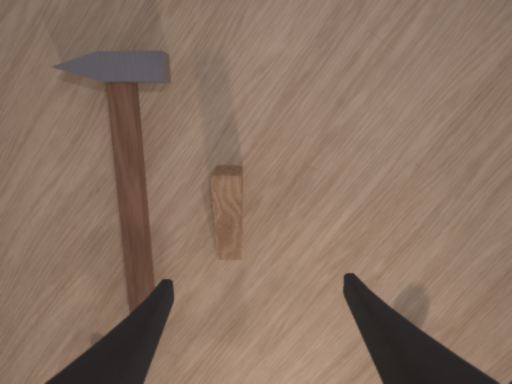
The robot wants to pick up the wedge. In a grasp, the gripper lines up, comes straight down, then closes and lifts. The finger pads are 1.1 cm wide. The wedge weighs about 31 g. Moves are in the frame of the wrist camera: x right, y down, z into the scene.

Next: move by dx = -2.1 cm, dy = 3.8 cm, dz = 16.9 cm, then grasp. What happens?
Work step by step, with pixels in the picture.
Open fingertips: (194, 279) and (271, 276)
Their height above the table: 1.5 cm
Way in: clear.
Between the pads: nothing. They close 2.8 cm to the side of it.
Answer: The fingers miss it, and close on air.

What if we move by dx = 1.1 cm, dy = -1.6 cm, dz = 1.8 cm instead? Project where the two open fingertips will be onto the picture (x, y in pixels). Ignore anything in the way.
(206, 242) and (356, 237)

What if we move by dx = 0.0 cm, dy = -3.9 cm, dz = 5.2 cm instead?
(196, 191) and (319, 187)

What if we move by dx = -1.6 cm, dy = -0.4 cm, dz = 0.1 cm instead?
(134, 279) and (302, 274)

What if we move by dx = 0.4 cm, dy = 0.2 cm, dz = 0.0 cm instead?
(183, 293) and (353, 288)
